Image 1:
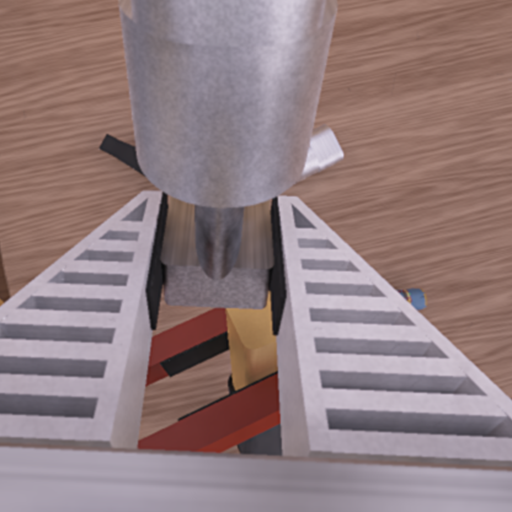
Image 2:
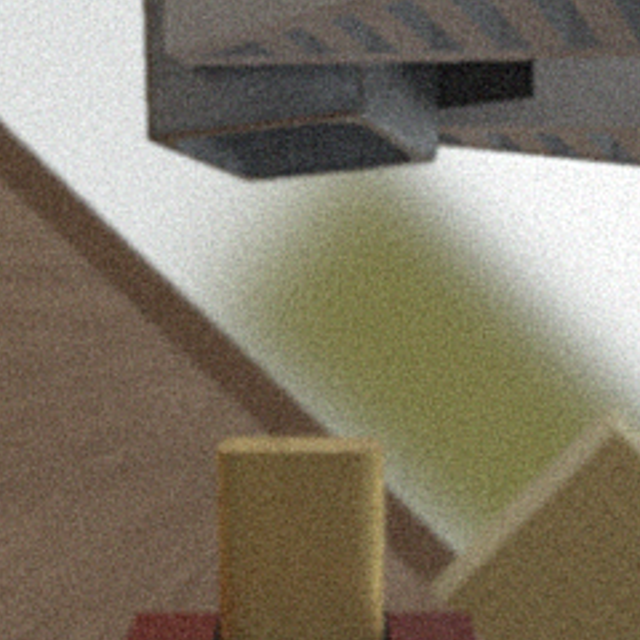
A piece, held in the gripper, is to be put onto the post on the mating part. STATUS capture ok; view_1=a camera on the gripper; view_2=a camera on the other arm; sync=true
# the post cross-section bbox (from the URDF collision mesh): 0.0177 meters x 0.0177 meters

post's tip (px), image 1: (263, 313)
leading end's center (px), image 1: (216, 267)
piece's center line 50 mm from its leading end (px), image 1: (225, 65)
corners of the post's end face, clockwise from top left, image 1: (221, 299), (277, 278), (306, 328), (246, 352)
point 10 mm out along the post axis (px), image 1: (263, 294)
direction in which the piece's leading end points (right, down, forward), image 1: [-0.02, 0.73, 0.69]
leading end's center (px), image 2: (297, 152)
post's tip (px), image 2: (301, 444)
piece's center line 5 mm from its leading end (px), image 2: (296, 98)
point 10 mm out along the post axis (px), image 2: (301, 351)
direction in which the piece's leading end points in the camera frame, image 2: [0.01, 0.99, 0.11]
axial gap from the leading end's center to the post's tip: 29.2 mm
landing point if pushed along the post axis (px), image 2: (299, 455)
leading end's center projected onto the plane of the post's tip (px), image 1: (223, 329)
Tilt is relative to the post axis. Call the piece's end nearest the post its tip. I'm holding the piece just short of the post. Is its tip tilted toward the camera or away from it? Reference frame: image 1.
Toward the camera.
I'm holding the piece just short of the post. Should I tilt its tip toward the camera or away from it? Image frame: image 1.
Away from the camera.
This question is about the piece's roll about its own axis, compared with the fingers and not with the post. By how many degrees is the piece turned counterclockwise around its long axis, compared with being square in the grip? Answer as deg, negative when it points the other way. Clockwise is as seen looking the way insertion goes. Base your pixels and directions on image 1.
0
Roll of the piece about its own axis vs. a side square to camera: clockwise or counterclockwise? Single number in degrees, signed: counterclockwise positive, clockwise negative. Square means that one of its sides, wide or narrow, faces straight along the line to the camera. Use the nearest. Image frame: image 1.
0
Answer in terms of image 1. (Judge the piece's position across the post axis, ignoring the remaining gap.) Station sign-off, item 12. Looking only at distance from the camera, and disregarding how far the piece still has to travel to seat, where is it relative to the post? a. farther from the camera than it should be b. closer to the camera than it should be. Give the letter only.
b
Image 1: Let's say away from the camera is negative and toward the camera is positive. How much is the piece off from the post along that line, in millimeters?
+4.4 mm
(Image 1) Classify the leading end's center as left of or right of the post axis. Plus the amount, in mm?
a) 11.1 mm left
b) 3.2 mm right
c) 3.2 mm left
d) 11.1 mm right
a
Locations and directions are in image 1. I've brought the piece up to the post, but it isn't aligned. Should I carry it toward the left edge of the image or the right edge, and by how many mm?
The right edge, 11.1 mm
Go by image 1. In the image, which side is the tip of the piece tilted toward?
Left
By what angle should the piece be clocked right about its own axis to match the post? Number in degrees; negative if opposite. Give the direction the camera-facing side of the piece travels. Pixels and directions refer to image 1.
+23
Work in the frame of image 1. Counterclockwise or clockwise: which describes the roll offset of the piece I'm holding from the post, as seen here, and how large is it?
Clockwise, 23°.
